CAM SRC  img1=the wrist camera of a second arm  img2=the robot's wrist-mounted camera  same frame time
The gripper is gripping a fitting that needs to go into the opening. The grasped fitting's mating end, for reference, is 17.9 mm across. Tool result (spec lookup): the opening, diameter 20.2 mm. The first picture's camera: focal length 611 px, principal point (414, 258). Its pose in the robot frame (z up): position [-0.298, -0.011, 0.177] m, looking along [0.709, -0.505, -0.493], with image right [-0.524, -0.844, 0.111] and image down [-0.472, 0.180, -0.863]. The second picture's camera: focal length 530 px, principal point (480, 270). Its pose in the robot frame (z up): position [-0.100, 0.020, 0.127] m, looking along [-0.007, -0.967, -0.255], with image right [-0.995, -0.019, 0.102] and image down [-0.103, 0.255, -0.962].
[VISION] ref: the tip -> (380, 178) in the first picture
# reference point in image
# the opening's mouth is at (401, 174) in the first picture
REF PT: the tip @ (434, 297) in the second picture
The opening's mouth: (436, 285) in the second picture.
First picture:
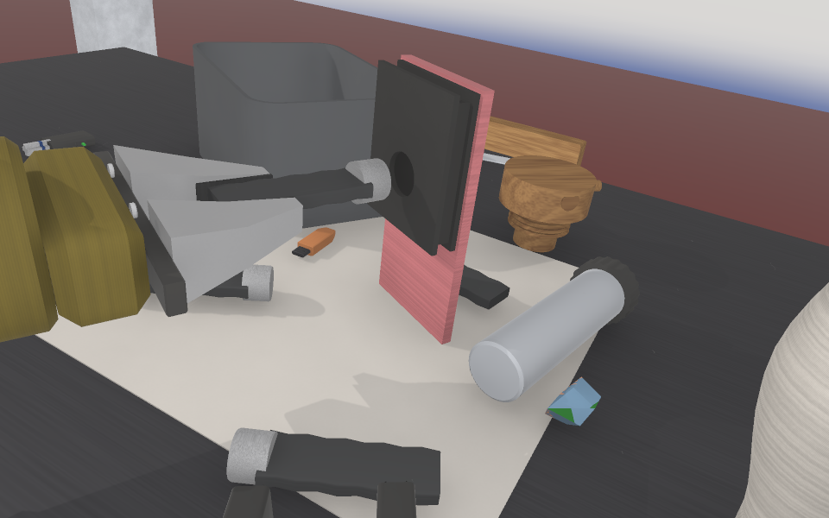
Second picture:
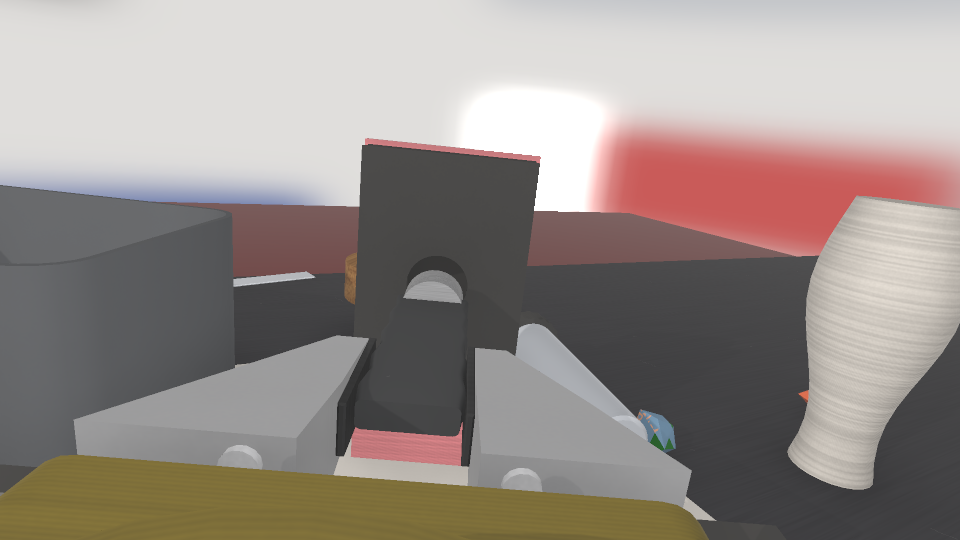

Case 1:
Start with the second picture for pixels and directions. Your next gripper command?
It's lined up and straight, so guide it straight in.

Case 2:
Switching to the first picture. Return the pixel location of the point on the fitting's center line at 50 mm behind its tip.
(269, 196)

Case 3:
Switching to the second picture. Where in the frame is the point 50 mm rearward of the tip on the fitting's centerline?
(418, 368)

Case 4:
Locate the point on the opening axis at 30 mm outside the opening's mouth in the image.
(429, 316)

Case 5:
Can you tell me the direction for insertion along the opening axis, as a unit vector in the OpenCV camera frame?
[-0.01, -0.26, 0.97]

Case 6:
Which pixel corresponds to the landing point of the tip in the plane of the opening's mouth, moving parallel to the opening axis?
(436, 287)

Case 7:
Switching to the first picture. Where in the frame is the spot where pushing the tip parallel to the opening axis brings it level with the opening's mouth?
(401, 175)

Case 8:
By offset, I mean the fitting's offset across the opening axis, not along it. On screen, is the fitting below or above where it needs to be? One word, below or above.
below

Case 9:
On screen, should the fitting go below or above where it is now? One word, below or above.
above
